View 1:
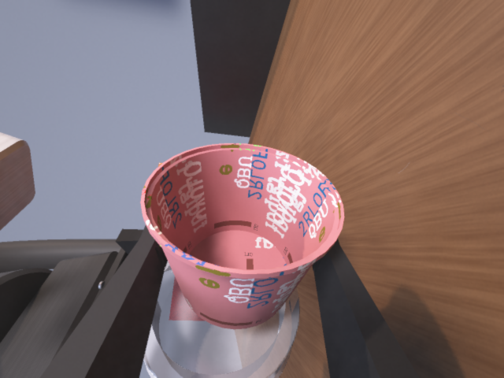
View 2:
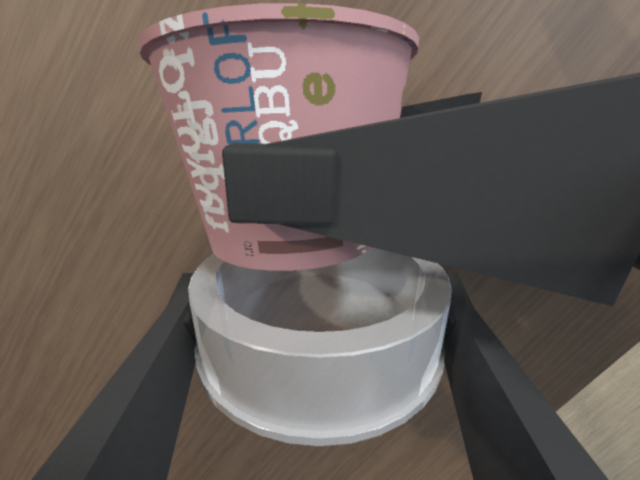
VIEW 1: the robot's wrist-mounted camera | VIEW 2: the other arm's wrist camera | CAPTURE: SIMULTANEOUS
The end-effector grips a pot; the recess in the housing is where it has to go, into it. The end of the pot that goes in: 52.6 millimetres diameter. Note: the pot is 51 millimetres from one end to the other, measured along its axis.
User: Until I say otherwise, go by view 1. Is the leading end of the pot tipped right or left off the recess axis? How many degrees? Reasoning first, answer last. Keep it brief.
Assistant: Leading end at (236, 270)
50 mm back along its center line: (245, 189)
If it were straight, that would be at (241, 192)
The difference has a component of 4.5 px right
At about 2.83 px/mm, that's 4.5 / 2.83 = 1.6 mm
Its tail end leans asin(1.6 / 50) = 2° that way, so its leading end points left
Answer: left, 2°
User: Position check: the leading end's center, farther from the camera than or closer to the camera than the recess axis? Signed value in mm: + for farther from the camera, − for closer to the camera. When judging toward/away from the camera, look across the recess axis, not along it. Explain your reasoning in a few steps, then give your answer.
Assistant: View 1: leading end at (236, 270), recess at (220, 293)
View 2: leading end at (296, 234), recess at (320, 265)
Let g be the gap along the axis, d the offset away from view 1's camera, and s the offset to the right in view 1
s ≈ 7.6 mm
In view 1 it looks 9.5 mm out along the axis: 0.45 g + 0.89 d - 0.06 s = 9.5
In view 2 it looks 10.1 mm out along the axis: 0.89 g - 0.02 d + 0.45 s = 10.1
Solving: g = 7.7 mm, d = 7.3 mm
Answer: 7.3
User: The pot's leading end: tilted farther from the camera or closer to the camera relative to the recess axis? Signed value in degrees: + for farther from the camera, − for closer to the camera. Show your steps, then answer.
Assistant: Leading end at (236, 270)
50 mm back along its center line: (245, 189)
If it were straight, that would be at (241, 192)
The difference has a component of 3.1 px farther from the camera
At about 1.82 px/mm, that's 3.1 / 1.82 = 1.7 mm
Its tail end leans asin(1.7 / 50) = 2° that way, so its leading end points closer to the camera
Answer: -2
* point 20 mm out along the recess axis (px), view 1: (220, 270)
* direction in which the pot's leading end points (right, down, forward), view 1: [-0.10, 0.79, 0.60]
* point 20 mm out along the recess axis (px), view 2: (320, 203)
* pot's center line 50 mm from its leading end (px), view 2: (284, 58)
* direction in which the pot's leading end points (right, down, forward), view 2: [0.04, 0.94, 0.35]
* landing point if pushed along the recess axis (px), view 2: (297, 256)
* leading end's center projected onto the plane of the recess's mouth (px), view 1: (236, 279)
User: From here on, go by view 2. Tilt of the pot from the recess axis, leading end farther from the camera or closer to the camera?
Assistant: closer
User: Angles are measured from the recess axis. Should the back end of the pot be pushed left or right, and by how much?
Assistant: Right, 2°
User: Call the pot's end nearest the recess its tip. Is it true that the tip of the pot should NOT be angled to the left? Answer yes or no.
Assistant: no
